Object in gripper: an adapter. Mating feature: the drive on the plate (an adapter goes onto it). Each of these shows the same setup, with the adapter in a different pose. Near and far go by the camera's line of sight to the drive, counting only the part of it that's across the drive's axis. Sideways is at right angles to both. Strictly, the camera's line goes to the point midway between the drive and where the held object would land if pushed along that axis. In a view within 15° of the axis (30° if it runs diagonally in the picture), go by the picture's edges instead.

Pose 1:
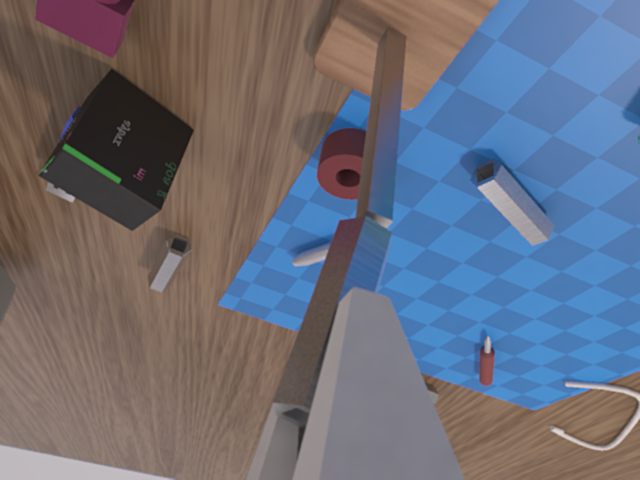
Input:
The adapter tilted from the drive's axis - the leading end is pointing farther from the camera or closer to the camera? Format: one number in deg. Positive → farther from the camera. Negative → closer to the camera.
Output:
-1

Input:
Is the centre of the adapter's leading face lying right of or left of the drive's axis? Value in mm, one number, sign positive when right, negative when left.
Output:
-1.4

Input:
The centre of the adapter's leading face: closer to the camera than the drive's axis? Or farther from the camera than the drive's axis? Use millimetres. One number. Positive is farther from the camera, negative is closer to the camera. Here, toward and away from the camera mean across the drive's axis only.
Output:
-0.6

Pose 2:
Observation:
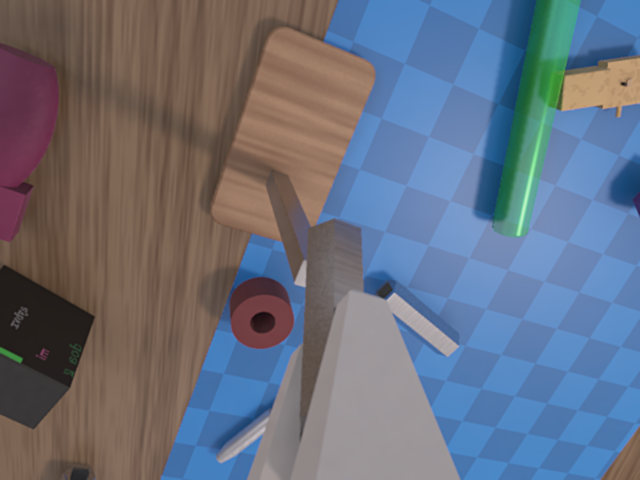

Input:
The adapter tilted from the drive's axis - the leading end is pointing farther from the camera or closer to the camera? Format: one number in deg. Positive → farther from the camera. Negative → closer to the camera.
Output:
-23

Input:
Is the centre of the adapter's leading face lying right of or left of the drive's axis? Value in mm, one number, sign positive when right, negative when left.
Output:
8.1

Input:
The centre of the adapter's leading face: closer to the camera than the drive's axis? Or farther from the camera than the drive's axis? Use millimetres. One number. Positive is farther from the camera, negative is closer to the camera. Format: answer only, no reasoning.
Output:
-8.2

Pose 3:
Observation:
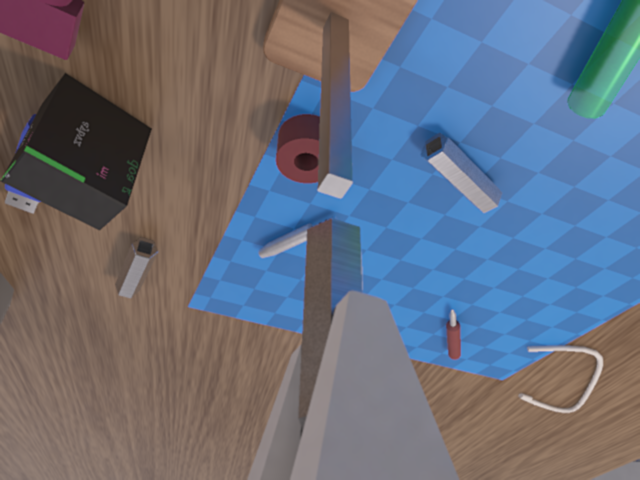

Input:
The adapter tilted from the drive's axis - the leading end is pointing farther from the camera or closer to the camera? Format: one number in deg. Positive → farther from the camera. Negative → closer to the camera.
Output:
0

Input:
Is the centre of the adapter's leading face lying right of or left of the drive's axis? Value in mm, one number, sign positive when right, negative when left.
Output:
0.0

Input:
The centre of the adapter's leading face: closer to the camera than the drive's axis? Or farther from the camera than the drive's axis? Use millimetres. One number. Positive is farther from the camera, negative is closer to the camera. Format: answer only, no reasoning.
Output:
0.0

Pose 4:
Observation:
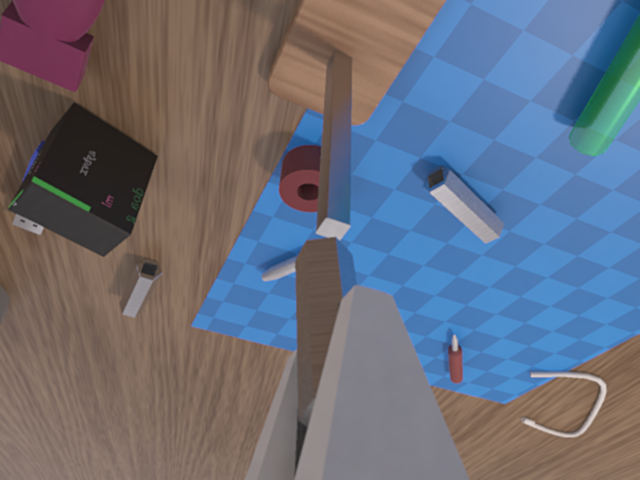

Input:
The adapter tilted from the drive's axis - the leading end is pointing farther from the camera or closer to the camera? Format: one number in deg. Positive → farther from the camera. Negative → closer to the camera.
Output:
12

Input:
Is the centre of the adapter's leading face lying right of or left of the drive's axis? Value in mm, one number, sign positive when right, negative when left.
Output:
-1.9

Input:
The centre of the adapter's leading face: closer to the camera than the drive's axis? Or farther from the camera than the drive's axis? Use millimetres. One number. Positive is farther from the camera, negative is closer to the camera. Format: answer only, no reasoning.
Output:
-0.8

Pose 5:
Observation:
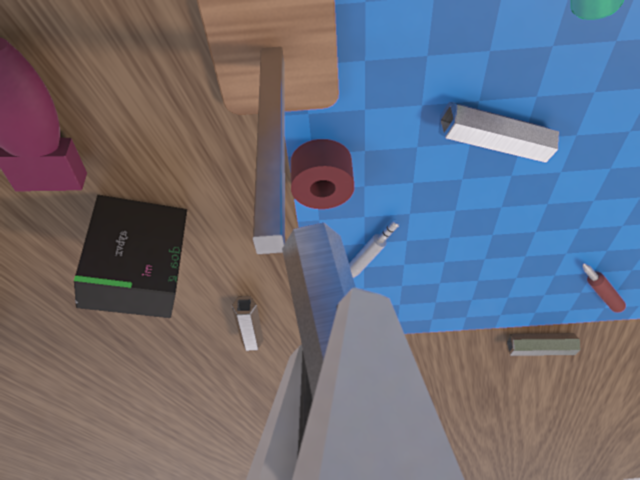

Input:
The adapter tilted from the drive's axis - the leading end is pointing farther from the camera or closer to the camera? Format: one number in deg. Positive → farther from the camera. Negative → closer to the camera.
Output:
2

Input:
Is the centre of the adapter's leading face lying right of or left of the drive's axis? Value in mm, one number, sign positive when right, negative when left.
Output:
9.1

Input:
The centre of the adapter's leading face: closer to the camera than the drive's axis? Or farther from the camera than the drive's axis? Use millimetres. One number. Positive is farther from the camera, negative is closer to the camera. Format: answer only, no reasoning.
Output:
-2.8

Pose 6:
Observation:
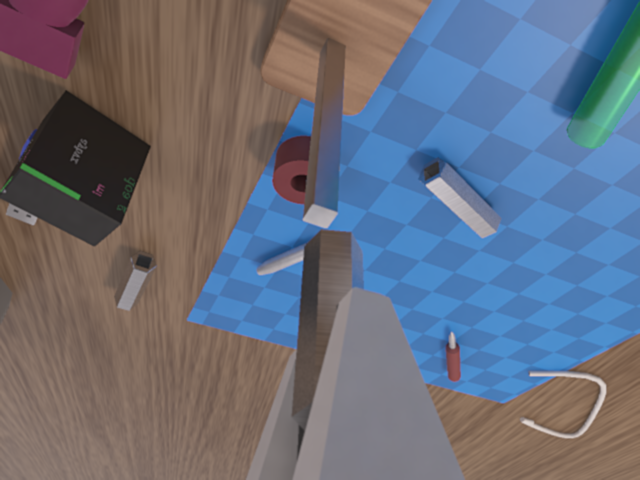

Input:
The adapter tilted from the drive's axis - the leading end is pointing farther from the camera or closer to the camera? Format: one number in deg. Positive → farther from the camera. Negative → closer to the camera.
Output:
7

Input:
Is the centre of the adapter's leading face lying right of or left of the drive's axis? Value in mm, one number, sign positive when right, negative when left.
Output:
3.5

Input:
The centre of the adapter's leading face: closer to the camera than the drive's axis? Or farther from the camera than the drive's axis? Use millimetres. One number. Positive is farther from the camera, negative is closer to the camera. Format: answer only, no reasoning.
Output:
0.1

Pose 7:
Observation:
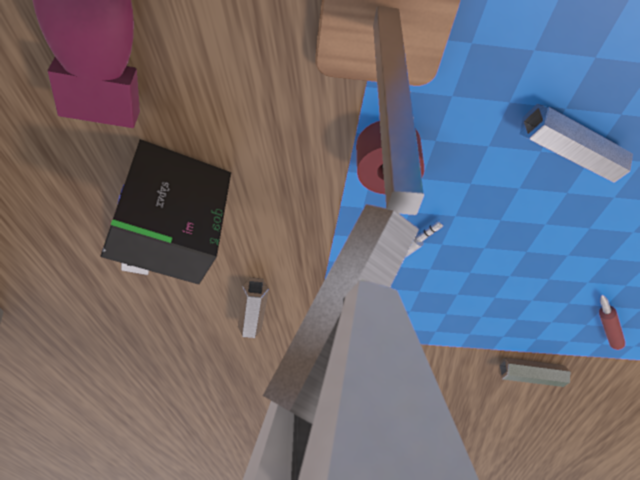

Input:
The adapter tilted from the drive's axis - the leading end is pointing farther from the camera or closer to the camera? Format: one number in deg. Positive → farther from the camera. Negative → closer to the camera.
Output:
-15

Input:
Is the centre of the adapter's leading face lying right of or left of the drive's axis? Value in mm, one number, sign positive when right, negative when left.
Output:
-3.1

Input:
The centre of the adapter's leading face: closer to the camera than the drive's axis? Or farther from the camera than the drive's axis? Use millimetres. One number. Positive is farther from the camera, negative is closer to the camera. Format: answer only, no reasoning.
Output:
0.7
